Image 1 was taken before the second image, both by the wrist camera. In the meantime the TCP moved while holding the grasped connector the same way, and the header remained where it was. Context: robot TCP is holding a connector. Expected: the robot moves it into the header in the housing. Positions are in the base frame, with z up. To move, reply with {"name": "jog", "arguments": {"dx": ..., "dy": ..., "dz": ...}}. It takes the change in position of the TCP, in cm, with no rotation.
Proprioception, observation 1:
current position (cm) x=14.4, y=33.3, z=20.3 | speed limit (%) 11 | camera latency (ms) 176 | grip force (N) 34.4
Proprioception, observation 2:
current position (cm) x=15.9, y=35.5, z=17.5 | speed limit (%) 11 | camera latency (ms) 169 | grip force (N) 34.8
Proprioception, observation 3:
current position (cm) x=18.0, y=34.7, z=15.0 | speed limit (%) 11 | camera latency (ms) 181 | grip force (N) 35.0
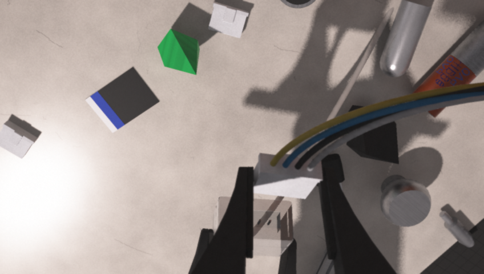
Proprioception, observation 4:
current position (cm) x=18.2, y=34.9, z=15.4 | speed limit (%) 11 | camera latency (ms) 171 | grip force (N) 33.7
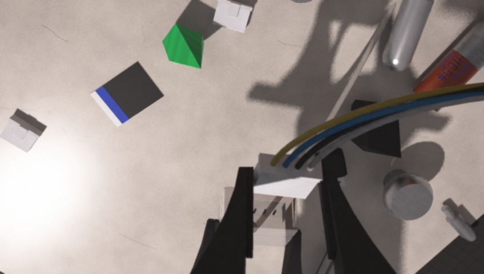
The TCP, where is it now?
x=18.2, y=34.9, z=15.4
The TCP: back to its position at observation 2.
{"name": "jog", "arguments": {"dx": -2.3, "dy": 0.6, "dz": 2.1}}
